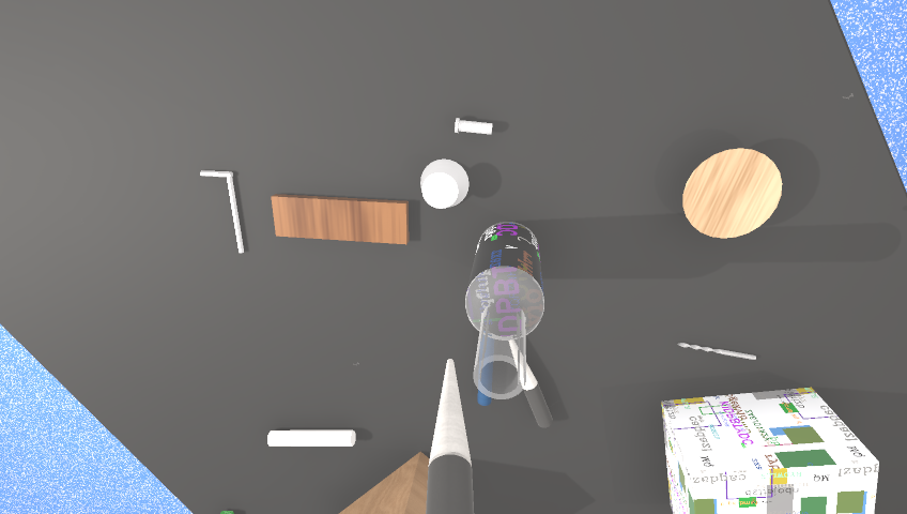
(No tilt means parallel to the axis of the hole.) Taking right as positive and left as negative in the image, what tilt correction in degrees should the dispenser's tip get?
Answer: 8°
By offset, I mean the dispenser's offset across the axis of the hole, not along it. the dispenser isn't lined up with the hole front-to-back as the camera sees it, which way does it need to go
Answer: back, away from the camera
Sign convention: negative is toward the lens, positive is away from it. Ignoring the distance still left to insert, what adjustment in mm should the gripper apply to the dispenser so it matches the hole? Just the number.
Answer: 14.8
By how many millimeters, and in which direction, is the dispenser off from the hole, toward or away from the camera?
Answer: 14.8 mm toward the camera
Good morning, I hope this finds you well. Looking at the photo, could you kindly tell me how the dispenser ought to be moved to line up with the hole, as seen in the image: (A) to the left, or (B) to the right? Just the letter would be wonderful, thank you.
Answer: B
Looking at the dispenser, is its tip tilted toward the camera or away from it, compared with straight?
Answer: toward
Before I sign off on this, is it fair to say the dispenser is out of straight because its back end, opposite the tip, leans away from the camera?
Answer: Yes
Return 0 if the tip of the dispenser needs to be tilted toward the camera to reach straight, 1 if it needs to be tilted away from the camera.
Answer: 1
